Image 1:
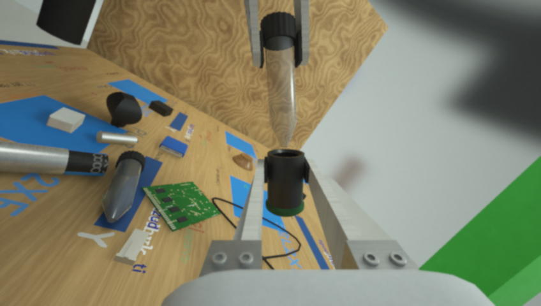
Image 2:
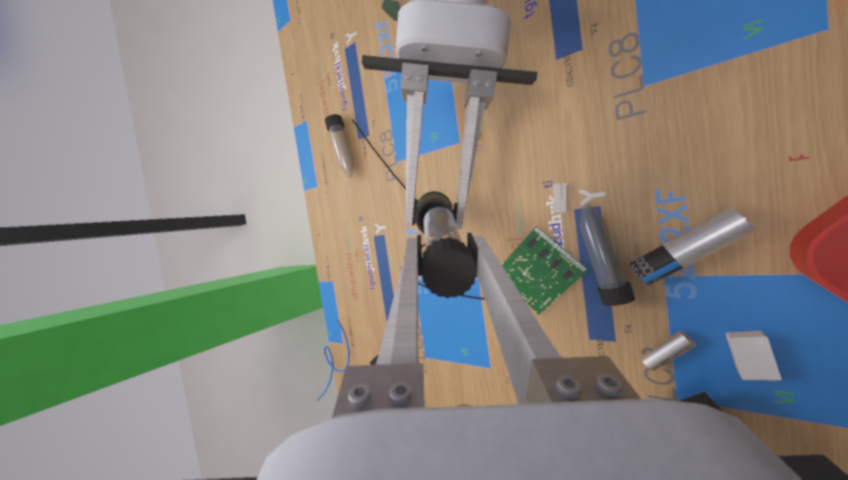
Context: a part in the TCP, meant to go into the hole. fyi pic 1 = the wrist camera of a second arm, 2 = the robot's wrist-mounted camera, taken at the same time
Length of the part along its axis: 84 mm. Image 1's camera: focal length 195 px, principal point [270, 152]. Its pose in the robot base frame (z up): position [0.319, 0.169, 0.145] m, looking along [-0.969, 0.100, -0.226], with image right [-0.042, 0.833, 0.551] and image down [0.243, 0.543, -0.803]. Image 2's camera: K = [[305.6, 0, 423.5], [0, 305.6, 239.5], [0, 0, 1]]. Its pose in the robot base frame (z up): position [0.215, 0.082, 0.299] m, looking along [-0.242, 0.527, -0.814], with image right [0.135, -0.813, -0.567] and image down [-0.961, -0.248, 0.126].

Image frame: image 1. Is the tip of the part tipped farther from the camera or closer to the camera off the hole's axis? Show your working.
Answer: If it were straight, the part would be seen about 78° from end-on
It's seen about 87° from end-on
Its rear end leans 87 - 78 = 9° farther from the camera, so its tip points closer to the camera
So: closer
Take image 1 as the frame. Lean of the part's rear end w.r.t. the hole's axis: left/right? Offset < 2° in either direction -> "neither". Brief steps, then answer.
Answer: Tip at [284, 147]
50 mm back along its center line: [280, 74]
If it were straight, that would be at [285, 71]
The difference has a component of 5.4 px left
At about 1.5 px/mm, that's 5.4 / 1.5 = 3.6 mm
Its rear end leans asin(3.6 / 50) = 4° that way, so its tip points right
So: left
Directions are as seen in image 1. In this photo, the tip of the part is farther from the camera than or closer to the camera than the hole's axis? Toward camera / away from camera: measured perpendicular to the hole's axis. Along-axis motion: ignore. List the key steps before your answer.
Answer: Tip at [284, 147], hole at [285, 152]
Gap along the axis ≈ 5.6 mm
Pushed straight in, it lands at [284, 154]
Its miss has a component of 1.6 px closer to the camera
Scale that way ≈ 0.34 px/mm
Offset = 1.6 / 0.34 = 4.7 mm
So: closer
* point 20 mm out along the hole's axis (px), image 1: [286, 125]
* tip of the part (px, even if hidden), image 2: [437, 212]
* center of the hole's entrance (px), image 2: [434, 218]
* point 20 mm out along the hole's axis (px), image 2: [435, 223]
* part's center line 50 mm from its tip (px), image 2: [443, 242]
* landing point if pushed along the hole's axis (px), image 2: [437, 211]
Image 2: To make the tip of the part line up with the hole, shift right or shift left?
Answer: left
